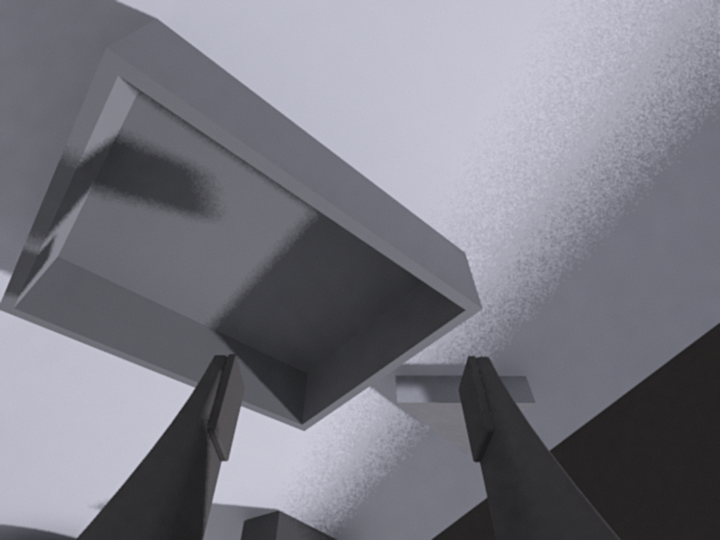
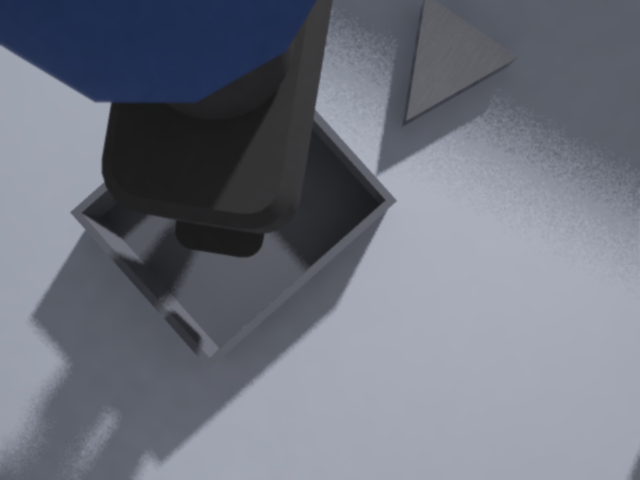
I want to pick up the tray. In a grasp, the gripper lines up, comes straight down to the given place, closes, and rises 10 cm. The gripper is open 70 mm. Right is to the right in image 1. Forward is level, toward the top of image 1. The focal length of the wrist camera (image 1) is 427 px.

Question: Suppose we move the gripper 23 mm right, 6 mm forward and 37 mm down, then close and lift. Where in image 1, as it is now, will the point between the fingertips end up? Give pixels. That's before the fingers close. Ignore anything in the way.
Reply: (415, 280)

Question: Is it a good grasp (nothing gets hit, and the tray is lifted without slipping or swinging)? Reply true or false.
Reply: true

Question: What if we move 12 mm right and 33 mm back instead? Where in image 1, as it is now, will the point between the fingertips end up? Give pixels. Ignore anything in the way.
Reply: (385, 426)

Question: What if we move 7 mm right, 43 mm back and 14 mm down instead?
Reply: (370, 406)

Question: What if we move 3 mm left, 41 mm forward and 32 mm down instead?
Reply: (343, 205)

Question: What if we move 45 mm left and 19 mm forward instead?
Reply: (193, 331)

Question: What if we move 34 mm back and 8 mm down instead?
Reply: (353, 406)

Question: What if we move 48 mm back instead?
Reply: (353, 447)

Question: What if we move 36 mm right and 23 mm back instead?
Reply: (454, 411)

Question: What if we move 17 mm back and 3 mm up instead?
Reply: (352, 409)
